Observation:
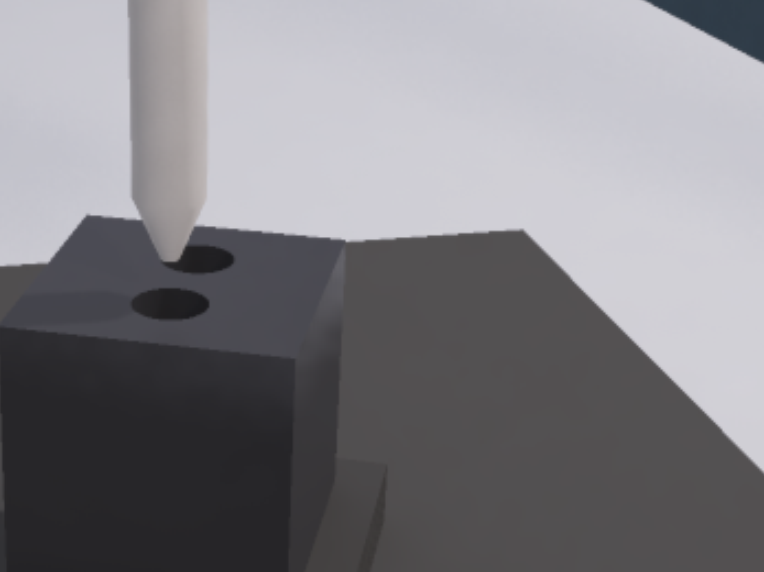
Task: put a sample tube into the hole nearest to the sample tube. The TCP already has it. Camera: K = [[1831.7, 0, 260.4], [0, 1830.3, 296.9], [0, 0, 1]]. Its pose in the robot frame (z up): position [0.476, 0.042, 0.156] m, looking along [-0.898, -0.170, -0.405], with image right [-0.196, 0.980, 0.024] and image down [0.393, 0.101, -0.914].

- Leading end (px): (169, 258)
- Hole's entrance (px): (170, 303)
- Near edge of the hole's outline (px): (170, 320)
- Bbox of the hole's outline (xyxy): [131, 288, 209, 320]
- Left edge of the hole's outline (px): (130, 303)
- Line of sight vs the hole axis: 66 degrees
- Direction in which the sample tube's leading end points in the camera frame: [-0.01, 0.91, 0.42]
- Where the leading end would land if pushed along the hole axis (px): (169, 301)

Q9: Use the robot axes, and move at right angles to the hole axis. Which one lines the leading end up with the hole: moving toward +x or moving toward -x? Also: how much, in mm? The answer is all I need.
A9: 1 mm +x

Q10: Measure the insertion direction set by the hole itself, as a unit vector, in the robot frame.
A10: [0.00, 0.00, -1.00]

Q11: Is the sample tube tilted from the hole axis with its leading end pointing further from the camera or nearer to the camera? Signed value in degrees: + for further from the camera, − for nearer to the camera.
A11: 1

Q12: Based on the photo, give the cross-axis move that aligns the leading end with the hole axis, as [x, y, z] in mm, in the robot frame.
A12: [0.7, 0.2, 0.0]

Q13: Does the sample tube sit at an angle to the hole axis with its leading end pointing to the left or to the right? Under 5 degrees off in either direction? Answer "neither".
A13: neither
